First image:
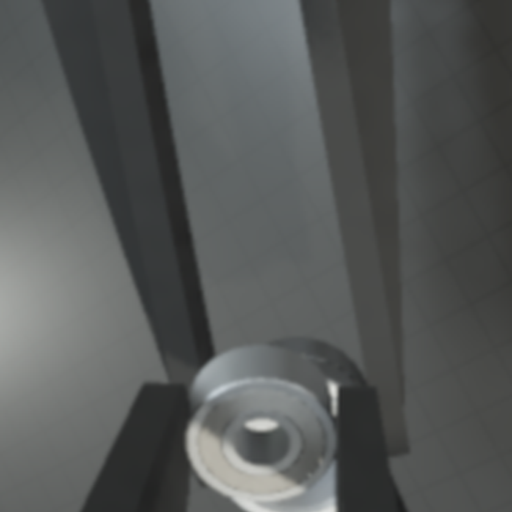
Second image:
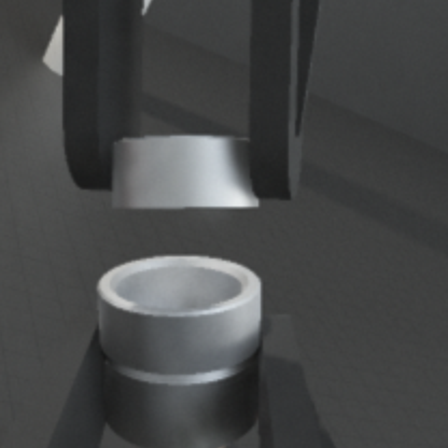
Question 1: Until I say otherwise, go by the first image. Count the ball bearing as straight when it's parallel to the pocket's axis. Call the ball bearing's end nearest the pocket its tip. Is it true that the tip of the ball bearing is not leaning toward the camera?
No
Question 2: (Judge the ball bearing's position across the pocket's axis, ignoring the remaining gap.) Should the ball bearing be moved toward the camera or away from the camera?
away from the camera
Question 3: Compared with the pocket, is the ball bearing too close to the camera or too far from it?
Too close
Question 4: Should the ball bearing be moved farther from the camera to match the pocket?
Yes
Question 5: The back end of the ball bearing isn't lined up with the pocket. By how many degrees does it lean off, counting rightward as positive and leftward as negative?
+5°
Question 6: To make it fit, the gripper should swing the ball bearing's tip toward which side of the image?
Right
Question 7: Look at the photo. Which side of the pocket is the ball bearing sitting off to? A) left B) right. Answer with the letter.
A
